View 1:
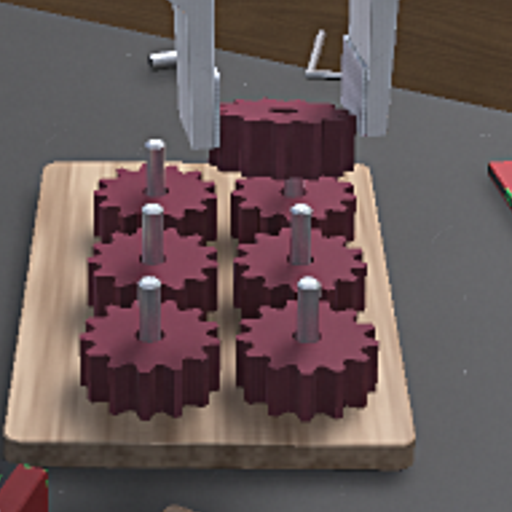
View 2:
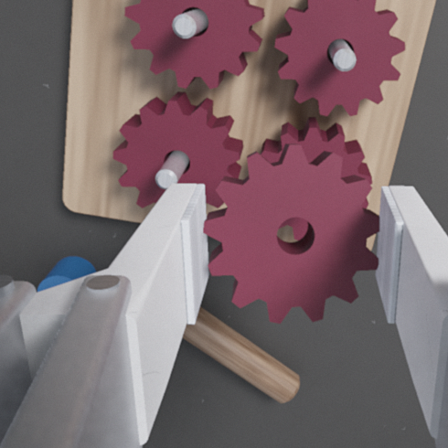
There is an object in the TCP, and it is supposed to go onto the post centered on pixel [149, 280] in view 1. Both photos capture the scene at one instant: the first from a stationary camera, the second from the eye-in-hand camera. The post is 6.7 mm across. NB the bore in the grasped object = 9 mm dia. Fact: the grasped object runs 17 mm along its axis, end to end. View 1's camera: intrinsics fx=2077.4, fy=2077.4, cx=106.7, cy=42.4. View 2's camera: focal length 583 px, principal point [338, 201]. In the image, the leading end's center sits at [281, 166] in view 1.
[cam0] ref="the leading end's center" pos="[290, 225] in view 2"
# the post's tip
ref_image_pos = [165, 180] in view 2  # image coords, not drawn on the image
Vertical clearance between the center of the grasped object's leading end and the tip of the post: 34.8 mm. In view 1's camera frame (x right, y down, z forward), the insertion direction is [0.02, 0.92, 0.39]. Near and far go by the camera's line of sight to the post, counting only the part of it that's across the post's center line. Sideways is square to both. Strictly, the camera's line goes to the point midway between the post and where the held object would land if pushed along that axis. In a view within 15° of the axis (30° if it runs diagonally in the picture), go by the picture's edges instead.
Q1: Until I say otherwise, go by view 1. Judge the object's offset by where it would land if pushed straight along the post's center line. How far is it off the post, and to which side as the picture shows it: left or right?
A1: 39 mm to the right

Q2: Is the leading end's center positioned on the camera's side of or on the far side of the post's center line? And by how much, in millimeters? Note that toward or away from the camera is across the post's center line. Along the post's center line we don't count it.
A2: far side, 7 mm

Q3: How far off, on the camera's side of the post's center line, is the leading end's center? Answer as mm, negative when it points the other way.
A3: -7

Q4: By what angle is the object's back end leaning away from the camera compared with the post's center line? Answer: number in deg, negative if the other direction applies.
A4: 15

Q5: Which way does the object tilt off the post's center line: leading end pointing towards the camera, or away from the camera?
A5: towards
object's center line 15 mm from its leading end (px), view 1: [283, 115]
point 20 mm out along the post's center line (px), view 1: [149, 221]
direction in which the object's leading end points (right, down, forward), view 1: [-0.03, 0.99, 0.14]
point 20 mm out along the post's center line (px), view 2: [150, 203]
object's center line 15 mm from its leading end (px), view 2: [295, 235]
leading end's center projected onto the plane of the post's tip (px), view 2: [291, 181]
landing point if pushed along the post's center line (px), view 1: [279, 270]

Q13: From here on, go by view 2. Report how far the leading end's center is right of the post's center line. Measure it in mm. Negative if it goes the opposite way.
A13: 37

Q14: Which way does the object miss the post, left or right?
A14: right
